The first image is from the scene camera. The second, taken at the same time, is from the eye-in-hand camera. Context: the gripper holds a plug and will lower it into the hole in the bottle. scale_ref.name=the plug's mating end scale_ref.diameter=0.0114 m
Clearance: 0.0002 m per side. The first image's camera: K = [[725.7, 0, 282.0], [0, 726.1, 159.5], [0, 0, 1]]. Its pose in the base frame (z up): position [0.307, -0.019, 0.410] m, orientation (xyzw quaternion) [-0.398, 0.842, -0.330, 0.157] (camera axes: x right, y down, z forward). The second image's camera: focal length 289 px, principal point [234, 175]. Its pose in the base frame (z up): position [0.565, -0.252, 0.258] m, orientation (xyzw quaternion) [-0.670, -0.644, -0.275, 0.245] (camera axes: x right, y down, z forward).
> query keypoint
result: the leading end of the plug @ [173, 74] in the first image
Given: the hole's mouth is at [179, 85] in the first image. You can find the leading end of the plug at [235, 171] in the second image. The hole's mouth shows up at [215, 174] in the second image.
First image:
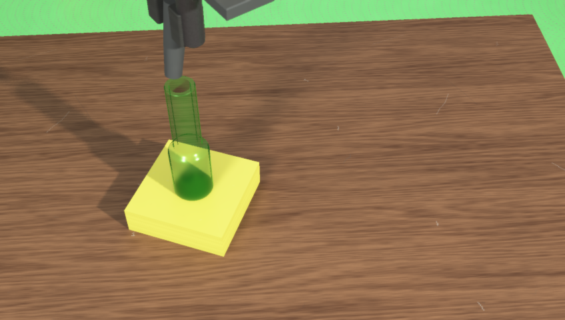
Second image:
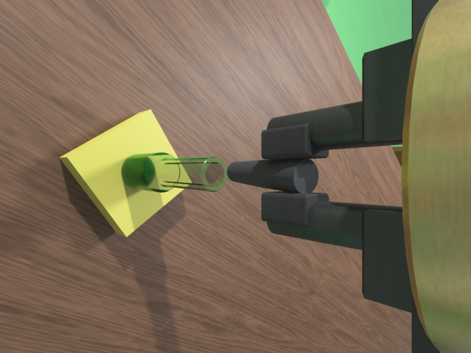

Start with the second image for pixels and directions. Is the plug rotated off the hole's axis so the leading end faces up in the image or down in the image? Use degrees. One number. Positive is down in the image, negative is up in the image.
-1
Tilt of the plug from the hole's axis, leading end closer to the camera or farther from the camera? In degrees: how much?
10° farther
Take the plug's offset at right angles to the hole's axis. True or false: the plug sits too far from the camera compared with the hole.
True
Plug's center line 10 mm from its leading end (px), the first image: [173, 58]
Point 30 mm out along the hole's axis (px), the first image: [173, 40]
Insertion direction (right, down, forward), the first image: [0.00, 0.68, 0.73]
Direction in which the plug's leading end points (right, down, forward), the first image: [-0.12, 0.76, 0.64]
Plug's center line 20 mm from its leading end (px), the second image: [262, 173]
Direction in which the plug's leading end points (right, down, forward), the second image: [-0.55, -0.05, 0.83]
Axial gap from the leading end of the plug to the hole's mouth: 10.6 mm
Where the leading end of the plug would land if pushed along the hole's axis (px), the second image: [220, 171]
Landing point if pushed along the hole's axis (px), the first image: [175, 89]
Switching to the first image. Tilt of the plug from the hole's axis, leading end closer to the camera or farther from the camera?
Closer
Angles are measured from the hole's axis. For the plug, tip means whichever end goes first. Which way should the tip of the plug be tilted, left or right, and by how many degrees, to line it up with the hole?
Right, 8 degrees
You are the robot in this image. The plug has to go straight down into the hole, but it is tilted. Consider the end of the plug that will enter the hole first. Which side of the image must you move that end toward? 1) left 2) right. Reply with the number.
2
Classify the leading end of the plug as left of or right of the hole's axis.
Left
